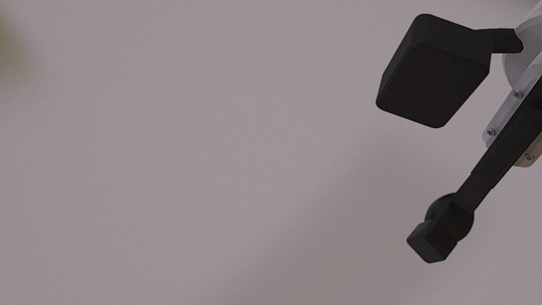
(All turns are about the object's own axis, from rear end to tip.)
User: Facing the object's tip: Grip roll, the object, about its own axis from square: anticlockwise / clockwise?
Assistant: clockwise

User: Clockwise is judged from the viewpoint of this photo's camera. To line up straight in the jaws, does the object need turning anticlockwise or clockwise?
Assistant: anticlockwise

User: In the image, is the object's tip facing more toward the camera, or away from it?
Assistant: toward

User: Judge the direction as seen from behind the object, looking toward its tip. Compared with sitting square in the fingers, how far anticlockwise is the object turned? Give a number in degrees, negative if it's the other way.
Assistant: 20
